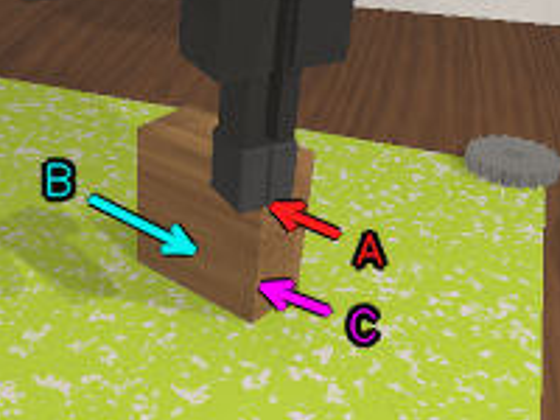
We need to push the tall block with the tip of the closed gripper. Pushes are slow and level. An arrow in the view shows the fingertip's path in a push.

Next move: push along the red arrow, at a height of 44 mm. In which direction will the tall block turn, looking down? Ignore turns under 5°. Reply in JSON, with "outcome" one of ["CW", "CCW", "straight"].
{"outcome": "straight"}
